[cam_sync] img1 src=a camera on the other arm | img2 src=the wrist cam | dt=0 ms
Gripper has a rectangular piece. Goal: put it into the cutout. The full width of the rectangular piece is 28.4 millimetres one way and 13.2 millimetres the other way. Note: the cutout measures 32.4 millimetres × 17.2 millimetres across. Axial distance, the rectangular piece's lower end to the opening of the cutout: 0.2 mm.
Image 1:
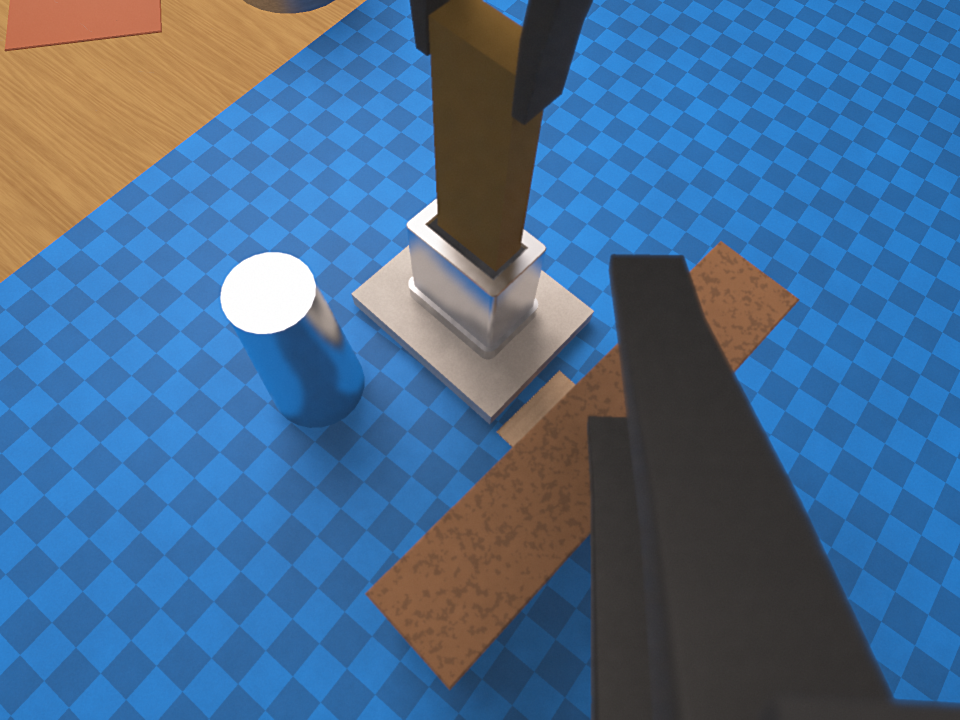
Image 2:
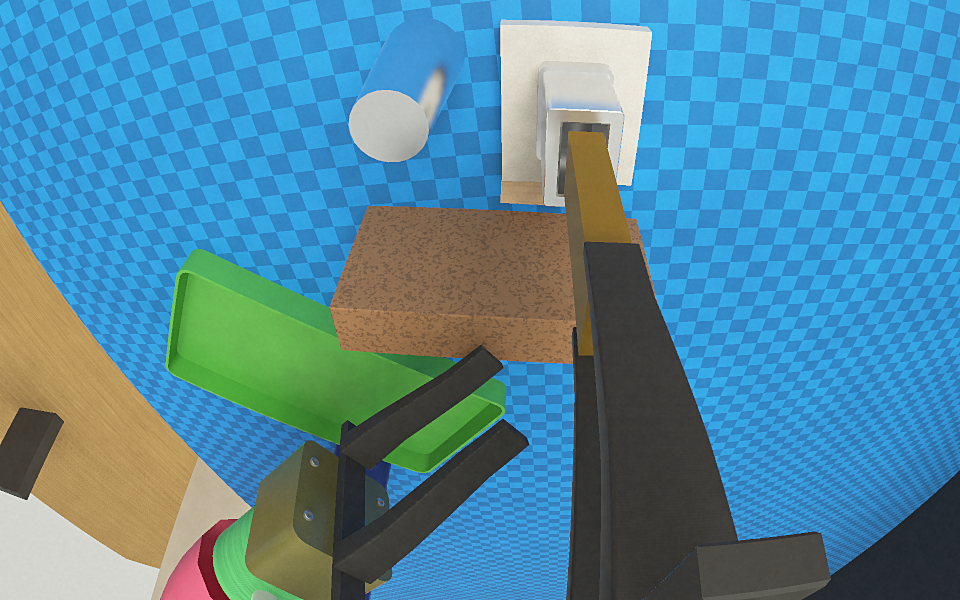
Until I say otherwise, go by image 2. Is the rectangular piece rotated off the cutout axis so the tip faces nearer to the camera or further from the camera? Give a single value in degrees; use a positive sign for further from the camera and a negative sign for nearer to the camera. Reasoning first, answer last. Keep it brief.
If it were straight, the rectangular piece would be seen about 31° from end-on
It's seen about 31° from end-on
Its tail end leans 31 - 31 = 0°
Answer: 0
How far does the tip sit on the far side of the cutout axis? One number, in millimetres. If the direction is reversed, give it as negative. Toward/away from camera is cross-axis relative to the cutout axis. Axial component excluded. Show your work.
Image 2: tip at (582, 163), cutout at (582, 161)
Image 1: tip at (478, 236), cutout at (476, 236)
Let g be the gap along the axis, d the offset away from image 2's camera, and s the offset to the right in image 2
s ≈ 0.1 mm
In image 2 it looks 1.0 mm out along the axis: 0.51 g + 0.86 d = 1.0
In image 1 it looks -0.2 mm out along the axis: 0.57 g - 0.37 d + 0.73 s = -0.2
Solving: g = 0.2 mm, d = 1.0 mm
Answer: 1.0
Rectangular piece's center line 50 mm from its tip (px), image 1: (484, 135)
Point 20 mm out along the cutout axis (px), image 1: (477, 200)
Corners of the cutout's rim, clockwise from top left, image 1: (427, 224), (459, 196), (525, 247), (493, 277)
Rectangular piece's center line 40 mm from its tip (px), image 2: (593, 224)
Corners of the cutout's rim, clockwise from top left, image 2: (562, 123), (608, 125), (599, 196), (558, 195)
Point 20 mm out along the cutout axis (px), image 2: (587, 189)
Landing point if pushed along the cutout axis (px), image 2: (582, 163)
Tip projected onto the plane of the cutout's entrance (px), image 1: (478, 237)
